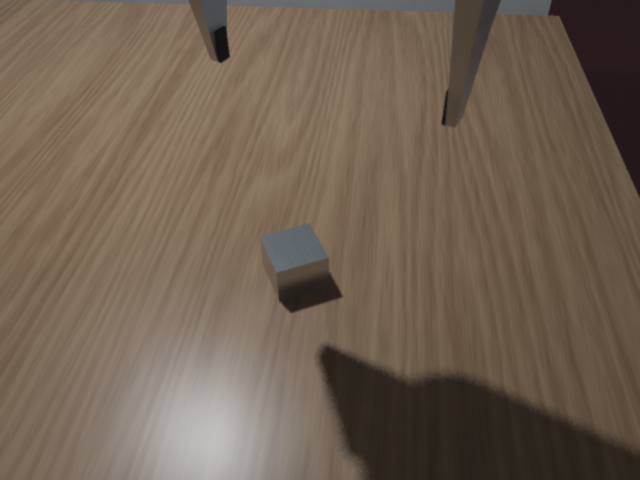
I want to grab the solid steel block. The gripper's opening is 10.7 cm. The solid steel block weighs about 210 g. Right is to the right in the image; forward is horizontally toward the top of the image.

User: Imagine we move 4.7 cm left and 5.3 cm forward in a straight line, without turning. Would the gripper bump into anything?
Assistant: No.
